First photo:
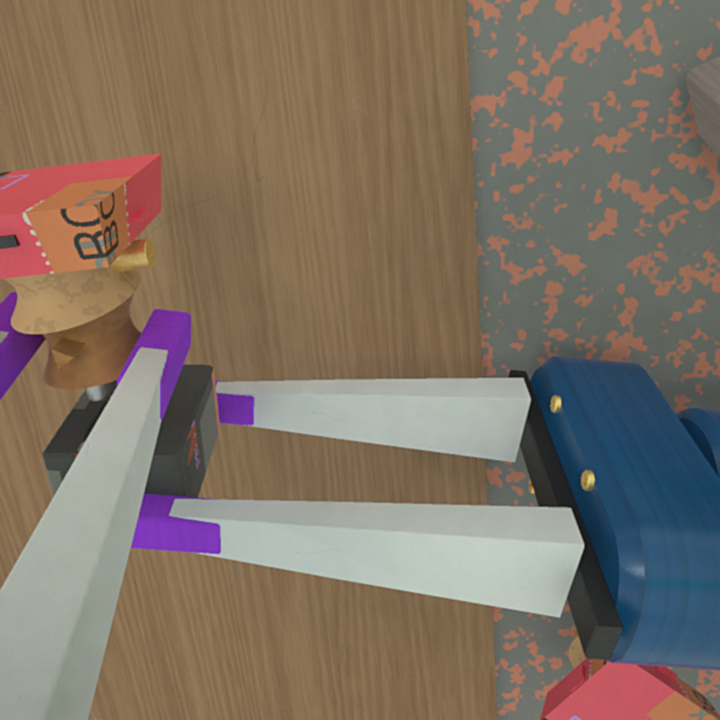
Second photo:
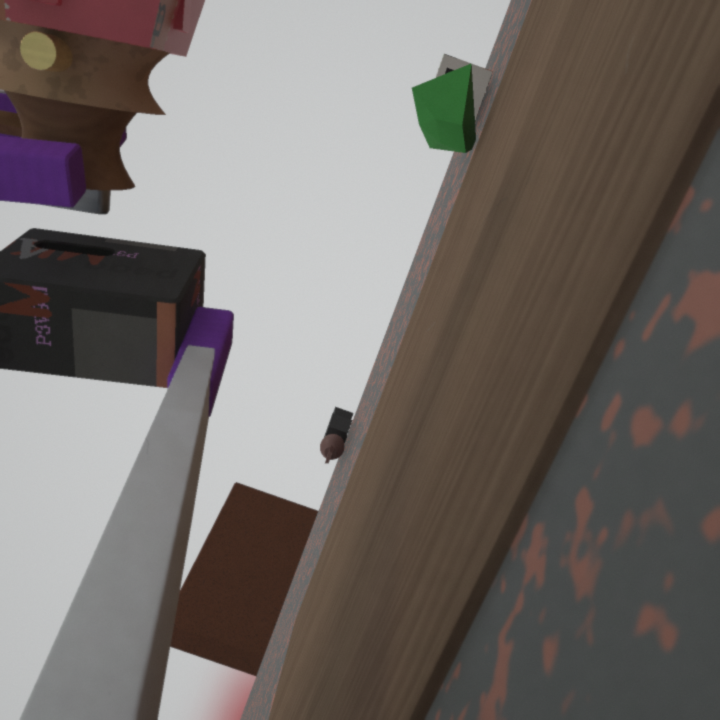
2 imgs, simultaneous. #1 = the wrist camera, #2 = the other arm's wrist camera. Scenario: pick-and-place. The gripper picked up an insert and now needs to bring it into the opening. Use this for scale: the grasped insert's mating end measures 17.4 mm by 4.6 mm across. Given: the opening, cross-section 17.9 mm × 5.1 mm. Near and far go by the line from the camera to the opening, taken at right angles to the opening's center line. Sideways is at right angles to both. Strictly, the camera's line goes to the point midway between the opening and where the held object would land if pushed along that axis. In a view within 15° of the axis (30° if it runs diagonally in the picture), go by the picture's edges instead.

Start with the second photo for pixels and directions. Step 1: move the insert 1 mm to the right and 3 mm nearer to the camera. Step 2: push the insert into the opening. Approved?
Not yet. That move goes the wrong way. Tilt the insert's tail end 4° to the left and 6° nearer to the camera, pivoting on its tip. Move the insert 1 mm to the right and 3 mm further from the camera. Then push it straight in.
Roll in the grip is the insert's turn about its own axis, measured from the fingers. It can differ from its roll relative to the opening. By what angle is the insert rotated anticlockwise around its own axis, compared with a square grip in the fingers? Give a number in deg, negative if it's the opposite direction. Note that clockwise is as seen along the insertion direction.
-2
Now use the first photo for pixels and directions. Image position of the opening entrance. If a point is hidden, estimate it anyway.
[104, 419]
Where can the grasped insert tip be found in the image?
[107, 384]
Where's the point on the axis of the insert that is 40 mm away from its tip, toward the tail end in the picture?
[55, 227]
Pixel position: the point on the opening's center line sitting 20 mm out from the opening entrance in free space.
[89, 351]
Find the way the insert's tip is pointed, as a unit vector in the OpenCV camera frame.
[0.12, 0.88, 0.47]
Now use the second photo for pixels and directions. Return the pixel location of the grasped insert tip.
[70, 207]
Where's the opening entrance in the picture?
[75, 248]
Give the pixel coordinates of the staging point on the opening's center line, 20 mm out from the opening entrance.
[70, 163]
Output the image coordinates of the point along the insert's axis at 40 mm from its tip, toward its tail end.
[75, 14]
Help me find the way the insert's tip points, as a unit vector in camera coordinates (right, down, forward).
[-0.17, 0.92, 0.34]
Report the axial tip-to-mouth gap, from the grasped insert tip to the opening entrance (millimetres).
11 mm
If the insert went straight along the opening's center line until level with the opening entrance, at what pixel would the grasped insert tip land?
[72, 252]
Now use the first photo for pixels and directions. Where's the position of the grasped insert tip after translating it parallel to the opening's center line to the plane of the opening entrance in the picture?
[114, 419]
